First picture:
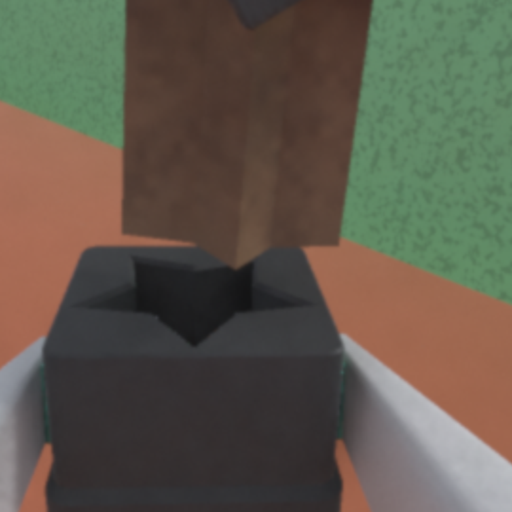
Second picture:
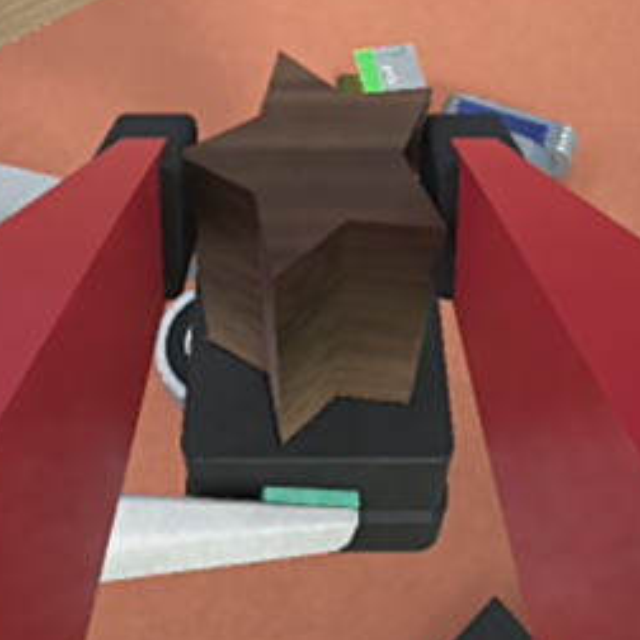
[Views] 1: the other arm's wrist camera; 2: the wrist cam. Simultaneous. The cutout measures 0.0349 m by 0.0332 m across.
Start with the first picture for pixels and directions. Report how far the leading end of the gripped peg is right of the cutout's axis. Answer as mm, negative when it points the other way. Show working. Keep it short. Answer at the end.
Tip at (229, 229), cutout at (194, 289)
Gap along the axis ≈ 10.1 mm
Pushed straight in, it lands at (228, 289)
Its miss has a component of 34.4 px right
Scale that way ≈ 6.26 px/mm
Offset = 34.4 / 6.26 = 5.5 mm
Answer: 5.5

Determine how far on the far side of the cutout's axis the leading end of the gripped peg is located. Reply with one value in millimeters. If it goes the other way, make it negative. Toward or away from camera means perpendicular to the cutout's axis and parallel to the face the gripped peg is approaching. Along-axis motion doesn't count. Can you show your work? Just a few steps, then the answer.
The first picture: tip at (229, 229), cutout at (194, 289)
The second picture: tip at (317, 339), cutout at (316, 339)
Let g be the gap along the axis, d the offset away from the first picture's camera, and s the offset to the right in the first picture
s ≈ 5.5 mm
In the first picture it looks 9.3 mm out along the axis: 0.92 g + 0.39 d - 0.01 s = 9.3
In the second picture it looks 0.1 mm across the axis (right is positive): 1.0 d - 0.01 s = 0.1
Solving: g = 10.1 mm, d = 0.2 mm
Answer: 0.2

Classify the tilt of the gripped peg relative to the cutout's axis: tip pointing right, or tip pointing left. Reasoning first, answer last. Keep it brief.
Tip at (229, 229)
20 mm back along its center line: (239, 97)
If it were straight, that would be at (231, 96)
The difference has a component of 8.4 px right
At about 6.95 px/mm, that's 8.4 / 6.95 = 1.2 mm
Its rear end leans asin(1.2 / 20) = 3° that way, so its tip points left
Answer: Left
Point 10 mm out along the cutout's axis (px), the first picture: (193, 230)
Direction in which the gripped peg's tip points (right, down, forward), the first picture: [-0.07, 0.92, 0.38]
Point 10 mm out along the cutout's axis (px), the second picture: (317, 309)
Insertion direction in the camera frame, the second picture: [0.00, 0.69, 0.73]
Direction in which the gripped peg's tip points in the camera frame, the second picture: [0.00, 0.64, 0.77]
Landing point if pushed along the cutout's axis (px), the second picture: (317, 369)
